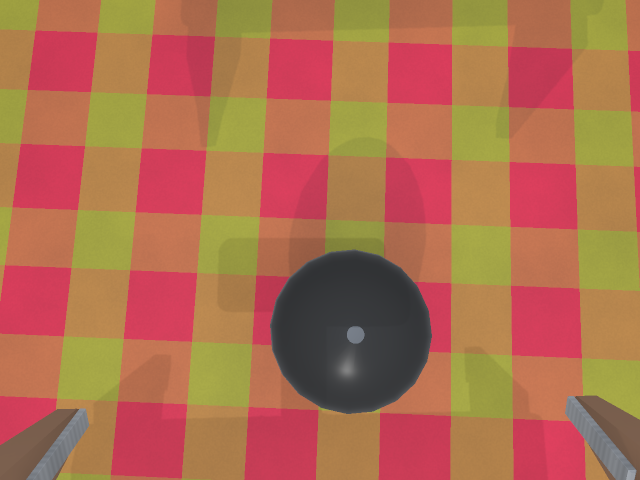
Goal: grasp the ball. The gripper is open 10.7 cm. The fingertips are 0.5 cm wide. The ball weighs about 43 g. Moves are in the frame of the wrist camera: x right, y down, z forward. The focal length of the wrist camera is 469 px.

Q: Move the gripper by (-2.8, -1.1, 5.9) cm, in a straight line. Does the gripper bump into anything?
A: Yes.

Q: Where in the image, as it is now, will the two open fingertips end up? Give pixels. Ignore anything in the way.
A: (92, 321) and (397, 313)

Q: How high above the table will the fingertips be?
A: 1.5 cm

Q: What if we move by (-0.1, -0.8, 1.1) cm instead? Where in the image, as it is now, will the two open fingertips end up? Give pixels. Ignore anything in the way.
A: (104, 366) and (535, 355)

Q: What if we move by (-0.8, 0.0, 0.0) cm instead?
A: (54, 415) and (530, 403)

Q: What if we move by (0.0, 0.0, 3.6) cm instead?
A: (147, 371) and (502, 362)

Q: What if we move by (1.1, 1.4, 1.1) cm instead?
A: (154, 454) and (585, 443)

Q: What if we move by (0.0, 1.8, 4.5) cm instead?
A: (157, 418) and (491, 410)
